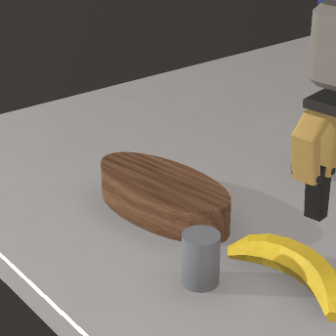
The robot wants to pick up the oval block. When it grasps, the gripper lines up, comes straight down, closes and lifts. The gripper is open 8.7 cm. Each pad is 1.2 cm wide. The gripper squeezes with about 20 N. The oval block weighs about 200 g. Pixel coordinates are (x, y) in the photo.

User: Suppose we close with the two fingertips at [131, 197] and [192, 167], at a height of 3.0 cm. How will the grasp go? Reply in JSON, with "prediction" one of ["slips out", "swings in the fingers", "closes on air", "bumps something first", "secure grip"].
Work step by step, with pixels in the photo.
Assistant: Way in: clear.
The fingers overlap it by 0.6 cm from their tips.
Width at the pads: 7.3 cm
Once gripped, the pads press on it head-on.
Weight: about 200 g
Center of mass: [163, 195], 0.4 cm horizontally from the middle of where it's gripped
The pads can hold that.
Answer: {"prediction": "secure grip"}
